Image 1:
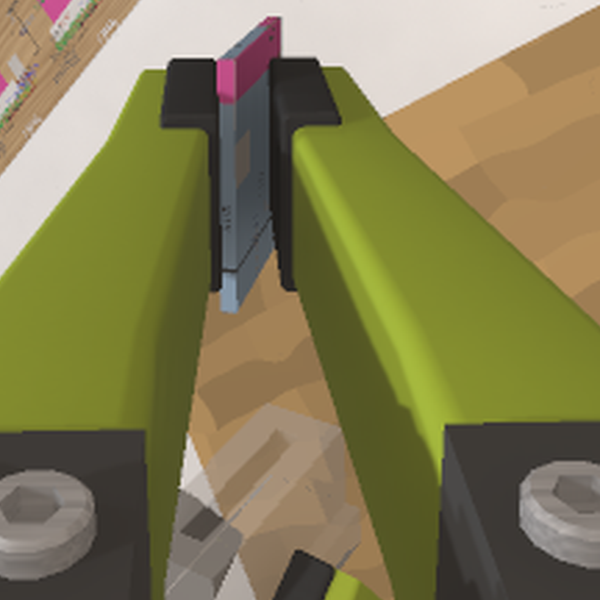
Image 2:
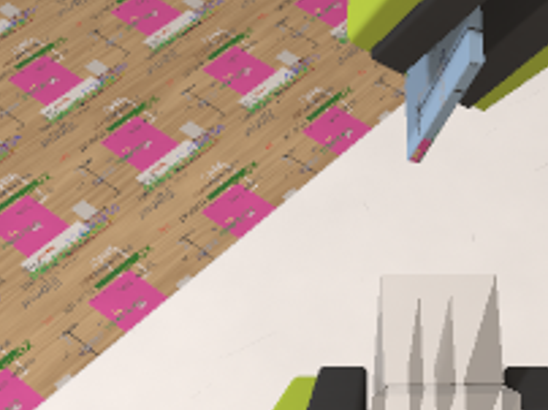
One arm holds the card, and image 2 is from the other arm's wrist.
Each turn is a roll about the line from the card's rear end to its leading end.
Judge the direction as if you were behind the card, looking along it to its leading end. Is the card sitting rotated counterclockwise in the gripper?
no
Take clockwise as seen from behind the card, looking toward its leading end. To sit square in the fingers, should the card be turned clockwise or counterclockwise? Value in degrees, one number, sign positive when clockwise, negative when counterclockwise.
-17.0
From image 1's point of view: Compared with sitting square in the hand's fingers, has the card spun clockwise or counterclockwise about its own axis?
clockwise
